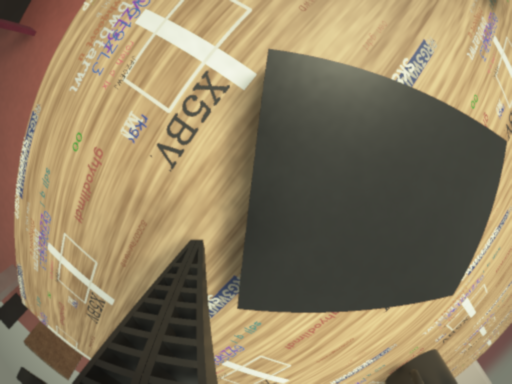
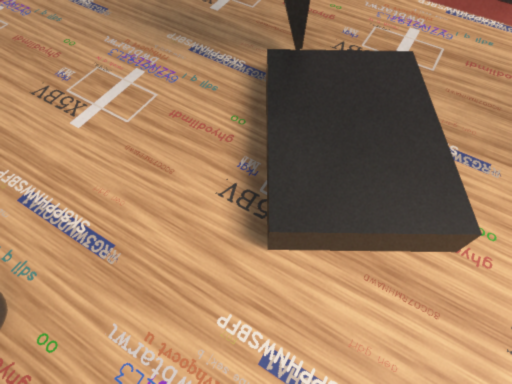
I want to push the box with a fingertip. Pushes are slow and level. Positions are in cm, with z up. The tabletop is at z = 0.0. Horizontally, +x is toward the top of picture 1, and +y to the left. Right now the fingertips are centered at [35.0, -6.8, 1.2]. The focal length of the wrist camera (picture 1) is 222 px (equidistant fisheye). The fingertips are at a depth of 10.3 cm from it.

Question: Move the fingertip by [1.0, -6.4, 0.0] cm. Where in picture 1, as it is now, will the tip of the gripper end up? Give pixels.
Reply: [332, 224]

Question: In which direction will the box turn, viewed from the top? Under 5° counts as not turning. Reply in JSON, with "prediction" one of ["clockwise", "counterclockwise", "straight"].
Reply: {"prediction": "straight"}

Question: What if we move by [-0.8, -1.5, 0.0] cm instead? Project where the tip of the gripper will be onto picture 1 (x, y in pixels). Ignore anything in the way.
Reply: [228, 258]

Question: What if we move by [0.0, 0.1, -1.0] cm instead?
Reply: [200, 234]

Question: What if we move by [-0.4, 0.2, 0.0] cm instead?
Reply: [194, 250]

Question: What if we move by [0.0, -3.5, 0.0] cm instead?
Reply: [269, 245]

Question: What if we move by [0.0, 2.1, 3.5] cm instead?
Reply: [127, 284]

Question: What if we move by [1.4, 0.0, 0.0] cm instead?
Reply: [194, 218]

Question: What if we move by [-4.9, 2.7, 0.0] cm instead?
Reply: [167, 307]
